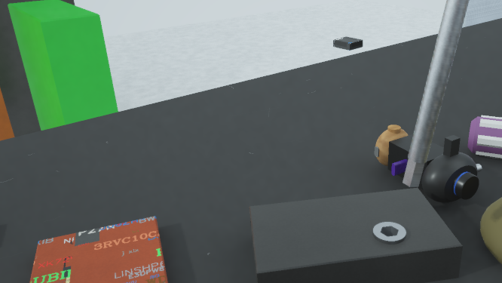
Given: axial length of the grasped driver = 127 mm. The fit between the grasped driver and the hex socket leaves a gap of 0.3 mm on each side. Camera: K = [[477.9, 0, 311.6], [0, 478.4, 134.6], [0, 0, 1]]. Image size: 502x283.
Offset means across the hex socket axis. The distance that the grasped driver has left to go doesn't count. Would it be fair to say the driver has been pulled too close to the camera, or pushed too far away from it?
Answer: pulled
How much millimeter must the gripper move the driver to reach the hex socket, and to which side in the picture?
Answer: 6.6 mm to the left
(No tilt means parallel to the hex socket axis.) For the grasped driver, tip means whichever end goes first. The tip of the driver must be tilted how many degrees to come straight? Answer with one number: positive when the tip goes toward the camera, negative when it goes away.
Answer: -3°
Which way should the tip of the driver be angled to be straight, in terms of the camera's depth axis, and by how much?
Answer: Away from the camera, 3°
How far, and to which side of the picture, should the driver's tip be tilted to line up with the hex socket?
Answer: 9° to the right
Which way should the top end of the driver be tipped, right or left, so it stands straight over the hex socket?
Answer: It should be tipped left.
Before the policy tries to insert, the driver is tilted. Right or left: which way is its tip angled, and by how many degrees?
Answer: Left, 9 degrees
